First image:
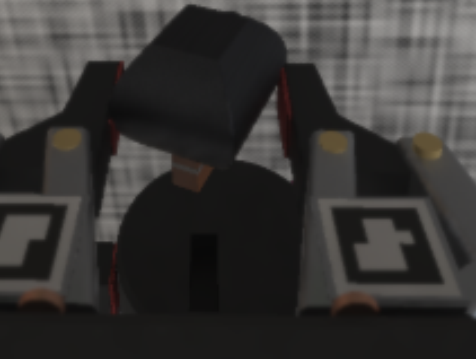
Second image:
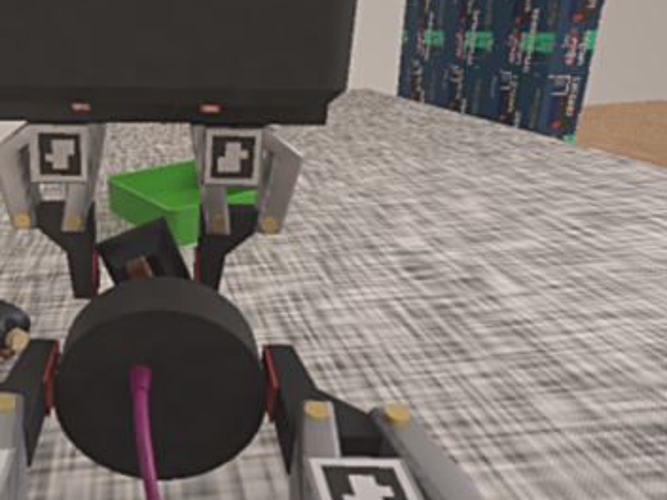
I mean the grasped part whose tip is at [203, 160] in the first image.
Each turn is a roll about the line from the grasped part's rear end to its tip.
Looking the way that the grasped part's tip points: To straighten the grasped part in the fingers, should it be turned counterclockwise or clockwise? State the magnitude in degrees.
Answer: 24.2° counterclockwise
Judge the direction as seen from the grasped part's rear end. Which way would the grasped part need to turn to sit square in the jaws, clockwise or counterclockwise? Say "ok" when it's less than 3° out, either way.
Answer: Counterclockwise
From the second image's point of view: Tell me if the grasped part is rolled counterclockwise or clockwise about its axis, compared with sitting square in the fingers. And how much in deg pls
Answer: 24.2° counterclockwise
